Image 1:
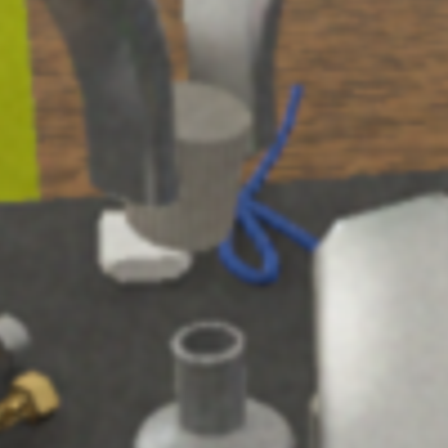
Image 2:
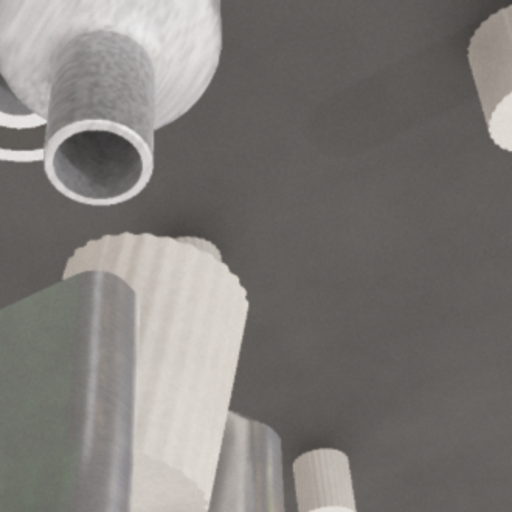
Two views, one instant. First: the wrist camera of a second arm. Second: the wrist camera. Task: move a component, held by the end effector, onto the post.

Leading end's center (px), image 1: (178, 219)
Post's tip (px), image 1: (208, 341)
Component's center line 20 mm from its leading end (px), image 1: (192, 123)
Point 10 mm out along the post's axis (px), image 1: (205, 292)
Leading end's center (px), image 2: (155, 292)
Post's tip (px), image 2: (97, 165)
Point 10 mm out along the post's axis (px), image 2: (93, 228)
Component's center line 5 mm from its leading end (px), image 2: (146, 333)
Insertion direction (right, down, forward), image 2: [0.03, -0.84, 0.54]
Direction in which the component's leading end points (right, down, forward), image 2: [0.21, -0.89, 0.41]
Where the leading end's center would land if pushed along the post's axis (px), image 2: (159, 150)
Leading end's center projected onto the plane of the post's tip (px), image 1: (185, 323)
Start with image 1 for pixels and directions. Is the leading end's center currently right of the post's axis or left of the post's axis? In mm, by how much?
Left, 4.0 mm
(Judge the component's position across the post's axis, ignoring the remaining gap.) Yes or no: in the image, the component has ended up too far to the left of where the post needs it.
Yes
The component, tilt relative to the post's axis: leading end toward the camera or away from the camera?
Away
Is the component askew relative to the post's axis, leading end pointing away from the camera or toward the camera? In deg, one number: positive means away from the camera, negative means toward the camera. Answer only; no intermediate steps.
+9
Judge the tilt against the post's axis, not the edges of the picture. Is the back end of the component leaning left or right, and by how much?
Right, 10°
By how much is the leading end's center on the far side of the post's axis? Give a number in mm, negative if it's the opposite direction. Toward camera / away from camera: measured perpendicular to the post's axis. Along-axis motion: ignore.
+6.3
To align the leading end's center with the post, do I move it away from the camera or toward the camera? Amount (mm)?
Toward, 6.3 mm
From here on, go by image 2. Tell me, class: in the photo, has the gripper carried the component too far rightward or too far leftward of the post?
It has carried it too far rightward.
